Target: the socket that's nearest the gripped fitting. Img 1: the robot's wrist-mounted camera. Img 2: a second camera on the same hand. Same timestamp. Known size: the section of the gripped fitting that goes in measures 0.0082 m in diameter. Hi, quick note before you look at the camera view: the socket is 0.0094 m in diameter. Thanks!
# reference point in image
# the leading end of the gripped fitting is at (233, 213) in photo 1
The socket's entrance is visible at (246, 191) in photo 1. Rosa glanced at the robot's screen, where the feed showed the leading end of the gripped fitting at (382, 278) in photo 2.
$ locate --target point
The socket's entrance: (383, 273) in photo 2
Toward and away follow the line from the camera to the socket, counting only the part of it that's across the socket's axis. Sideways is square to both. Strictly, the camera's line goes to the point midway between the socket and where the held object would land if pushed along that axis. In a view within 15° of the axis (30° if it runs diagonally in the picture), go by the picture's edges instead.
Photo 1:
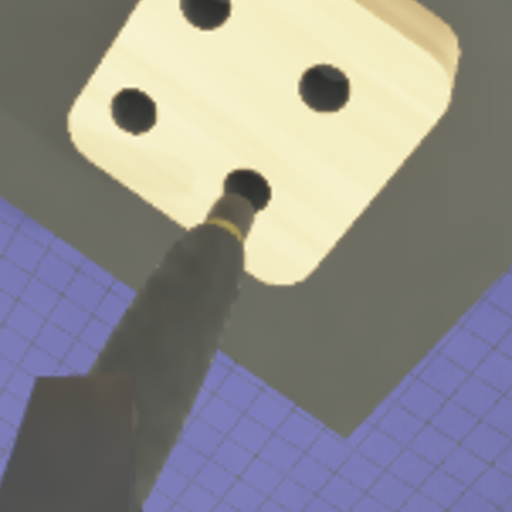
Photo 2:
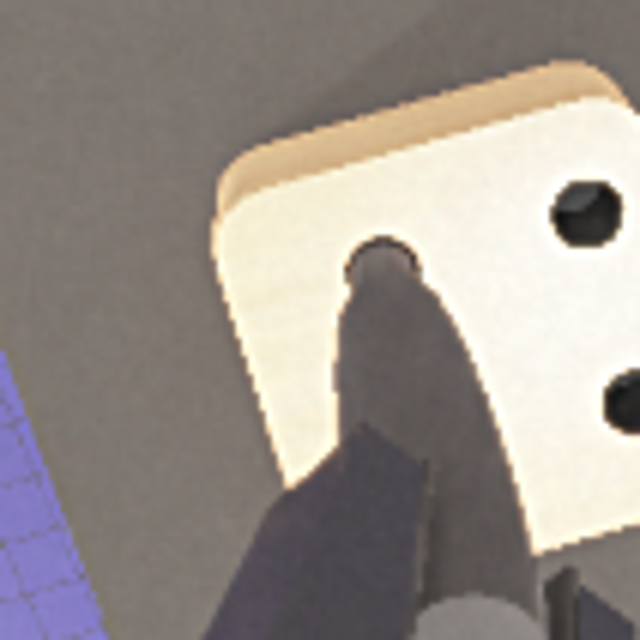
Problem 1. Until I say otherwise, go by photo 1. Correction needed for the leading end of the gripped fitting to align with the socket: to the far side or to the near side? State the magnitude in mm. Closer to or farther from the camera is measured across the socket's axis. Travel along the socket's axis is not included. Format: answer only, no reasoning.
Near side, 2 mm
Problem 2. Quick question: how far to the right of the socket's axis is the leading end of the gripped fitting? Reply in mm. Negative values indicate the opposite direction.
0
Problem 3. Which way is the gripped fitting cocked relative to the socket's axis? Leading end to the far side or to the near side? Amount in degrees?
0.0°
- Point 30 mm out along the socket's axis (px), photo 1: (205, 268)
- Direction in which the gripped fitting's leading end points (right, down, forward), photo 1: [0.27, -0.39, 0.88]
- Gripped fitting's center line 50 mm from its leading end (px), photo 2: (420, 450)
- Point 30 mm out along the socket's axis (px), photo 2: (403, 363)
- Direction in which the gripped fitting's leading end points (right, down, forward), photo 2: [-0.17, -0.21, 0.96]
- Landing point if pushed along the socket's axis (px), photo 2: (379, 260)
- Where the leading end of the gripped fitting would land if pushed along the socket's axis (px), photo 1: (241, 197)
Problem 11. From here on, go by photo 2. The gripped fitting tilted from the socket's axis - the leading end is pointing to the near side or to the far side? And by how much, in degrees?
0.0°
